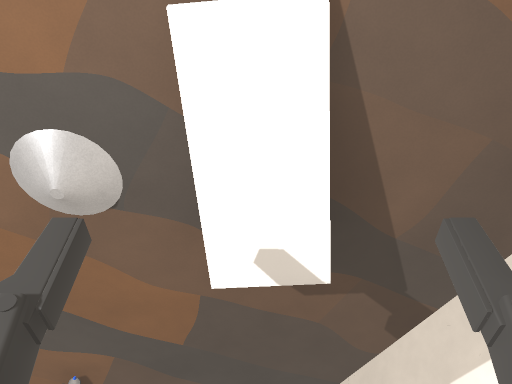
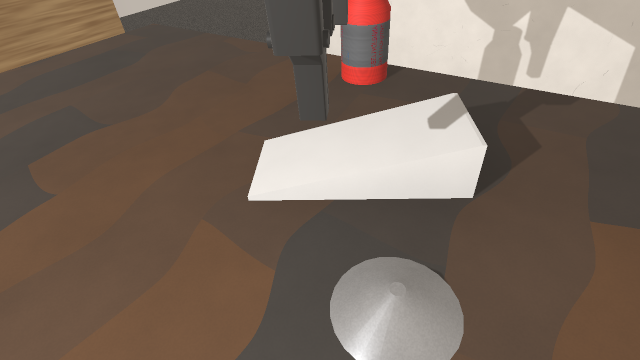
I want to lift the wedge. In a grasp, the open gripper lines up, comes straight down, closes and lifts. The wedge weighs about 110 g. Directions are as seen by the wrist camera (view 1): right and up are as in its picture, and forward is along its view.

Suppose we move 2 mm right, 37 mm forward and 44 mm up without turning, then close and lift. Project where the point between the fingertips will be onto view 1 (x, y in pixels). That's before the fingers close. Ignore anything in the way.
[266, 107]

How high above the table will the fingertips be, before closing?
10 mm

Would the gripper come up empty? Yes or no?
No

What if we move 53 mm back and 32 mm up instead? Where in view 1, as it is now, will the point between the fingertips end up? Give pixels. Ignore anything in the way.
[266, 67]
